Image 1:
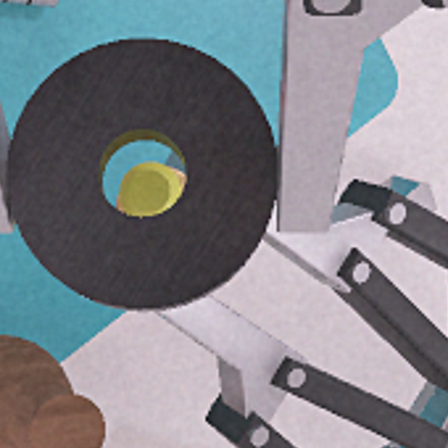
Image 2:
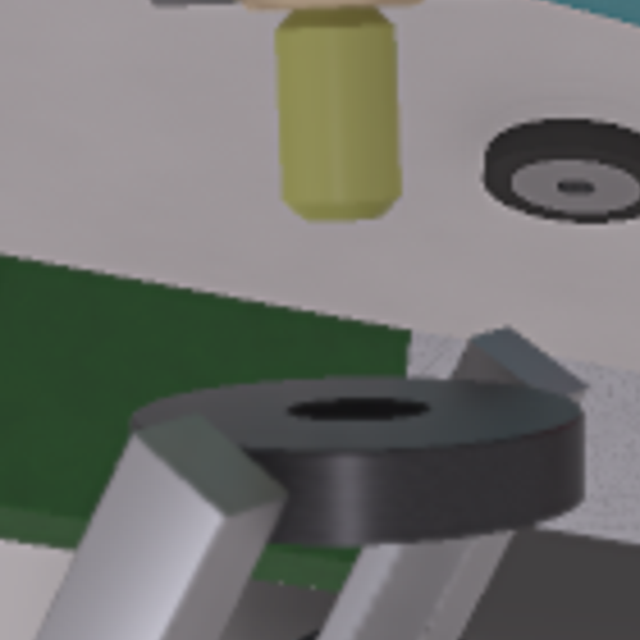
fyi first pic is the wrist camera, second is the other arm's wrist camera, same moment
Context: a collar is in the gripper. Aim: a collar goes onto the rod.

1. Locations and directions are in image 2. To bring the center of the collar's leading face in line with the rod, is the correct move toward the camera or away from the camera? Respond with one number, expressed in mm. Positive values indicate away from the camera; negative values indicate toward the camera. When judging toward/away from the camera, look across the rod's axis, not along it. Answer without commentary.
2

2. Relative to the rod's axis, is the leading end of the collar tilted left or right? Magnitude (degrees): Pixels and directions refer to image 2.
1° right
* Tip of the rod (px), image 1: (149, 191)
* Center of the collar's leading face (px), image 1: (144, 182)
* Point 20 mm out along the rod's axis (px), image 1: (137, 169)
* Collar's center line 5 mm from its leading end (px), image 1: (143, 176)
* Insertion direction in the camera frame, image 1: [0.06, 0.03, 1.00]
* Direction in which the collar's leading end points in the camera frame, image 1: [0.01, 0.03, 1.00]
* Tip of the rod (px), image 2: (342, 217)
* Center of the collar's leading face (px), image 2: (358, 409)
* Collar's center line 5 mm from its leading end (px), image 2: (359, 463)
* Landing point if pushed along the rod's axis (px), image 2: (351, 218)
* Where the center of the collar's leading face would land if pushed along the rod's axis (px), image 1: (154, 200)

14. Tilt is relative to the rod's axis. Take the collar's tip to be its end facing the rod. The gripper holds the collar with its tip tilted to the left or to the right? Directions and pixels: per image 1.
The tip is tilted to the left.

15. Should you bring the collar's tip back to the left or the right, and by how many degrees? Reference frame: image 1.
The right, 2°
